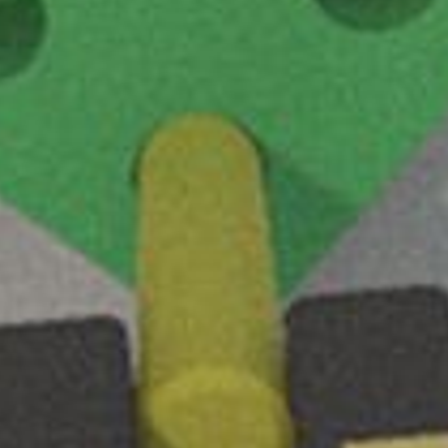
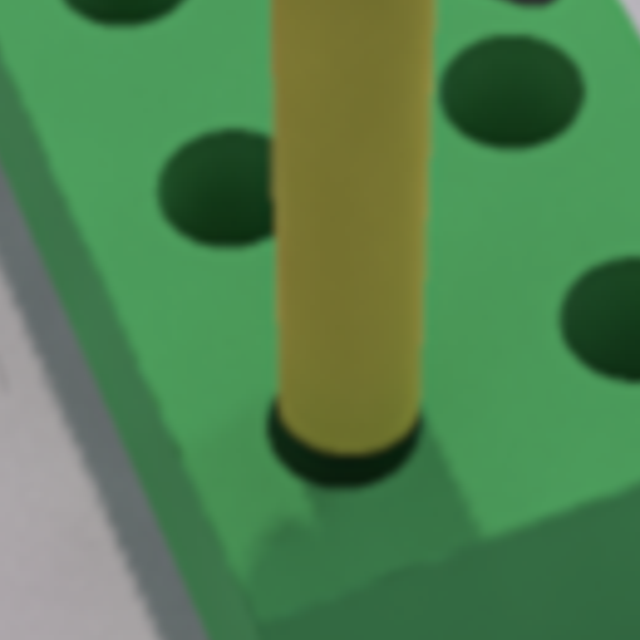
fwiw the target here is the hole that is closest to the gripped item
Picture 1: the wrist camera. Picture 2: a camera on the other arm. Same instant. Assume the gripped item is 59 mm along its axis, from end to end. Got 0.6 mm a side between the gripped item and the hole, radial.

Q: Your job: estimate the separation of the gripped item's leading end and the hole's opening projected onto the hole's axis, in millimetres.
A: 0.7

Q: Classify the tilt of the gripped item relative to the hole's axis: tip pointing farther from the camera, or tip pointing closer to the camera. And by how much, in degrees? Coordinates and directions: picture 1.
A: 8 degrees farther

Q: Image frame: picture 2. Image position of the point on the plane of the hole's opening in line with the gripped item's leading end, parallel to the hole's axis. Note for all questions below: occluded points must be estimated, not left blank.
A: (349, 414)

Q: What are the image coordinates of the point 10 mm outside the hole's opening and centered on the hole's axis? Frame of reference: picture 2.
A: (336, 339)

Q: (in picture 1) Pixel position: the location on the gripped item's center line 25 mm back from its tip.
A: (205, 269)

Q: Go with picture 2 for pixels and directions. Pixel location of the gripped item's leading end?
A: (349, 408)

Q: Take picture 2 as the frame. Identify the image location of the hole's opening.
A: (344, 424)

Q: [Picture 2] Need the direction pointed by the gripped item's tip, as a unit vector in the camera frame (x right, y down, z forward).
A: [-0.03, 0.56, 0.83]

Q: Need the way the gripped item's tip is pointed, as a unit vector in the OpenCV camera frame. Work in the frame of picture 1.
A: [0.02, -0.32, 0.95]

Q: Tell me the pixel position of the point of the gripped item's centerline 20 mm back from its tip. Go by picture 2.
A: (351, 195)

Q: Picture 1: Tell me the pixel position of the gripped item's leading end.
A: (199, 169)

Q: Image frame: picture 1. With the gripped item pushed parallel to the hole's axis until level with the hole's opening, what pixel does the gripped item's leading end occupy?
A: (199, 166)

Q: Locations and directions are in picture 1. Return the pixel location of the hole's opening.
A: (200, 176)

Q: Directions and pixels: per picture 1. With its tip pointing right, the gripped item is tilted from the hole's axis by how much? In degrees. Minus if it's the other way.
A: 0

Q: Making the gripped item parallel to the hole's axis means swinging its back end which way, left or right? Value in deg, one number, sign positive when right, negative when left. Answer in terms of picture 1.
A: 0

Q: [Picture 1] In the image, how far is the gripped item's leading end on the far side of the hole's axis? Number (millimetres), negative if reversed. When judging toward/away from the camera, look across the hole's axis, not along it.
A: -0.9

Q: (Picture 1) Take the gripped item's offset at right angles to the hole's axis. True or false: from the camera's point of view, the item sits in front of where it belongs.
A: True
